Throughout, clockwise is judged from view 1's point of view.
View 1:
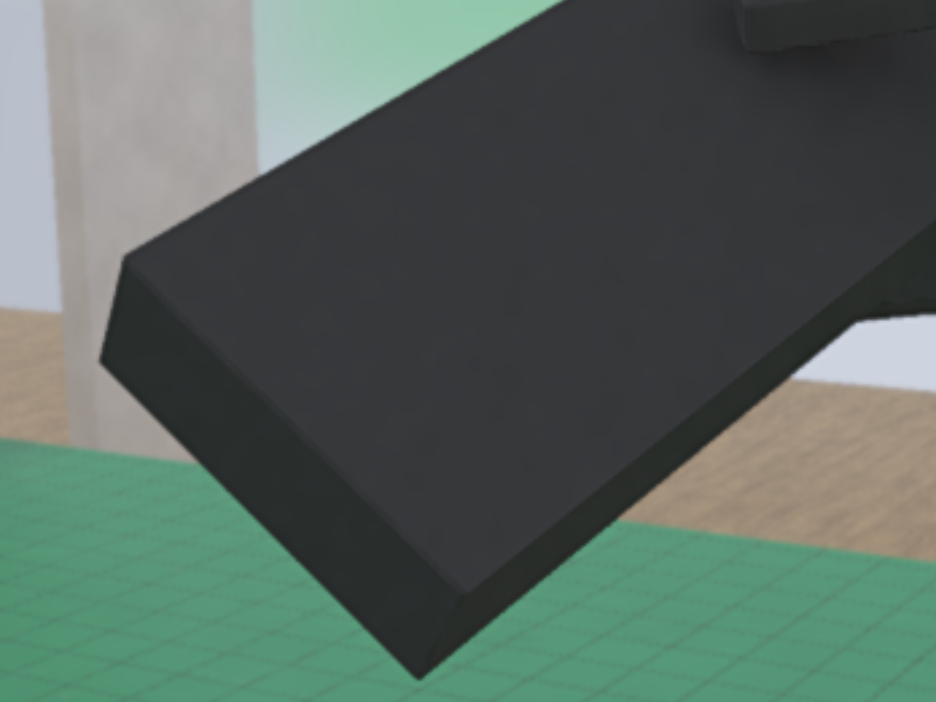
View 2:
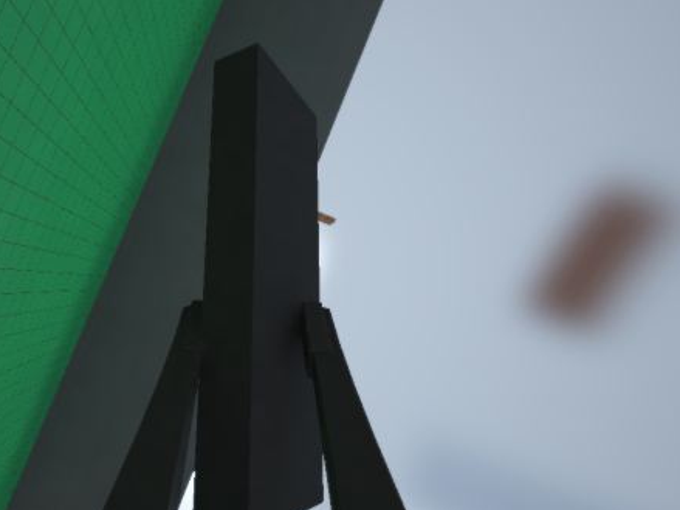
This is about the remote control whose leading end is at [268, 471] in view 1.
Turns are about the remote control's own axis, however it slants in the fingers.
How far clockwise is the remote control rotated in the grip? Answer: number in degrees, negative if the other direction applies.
30
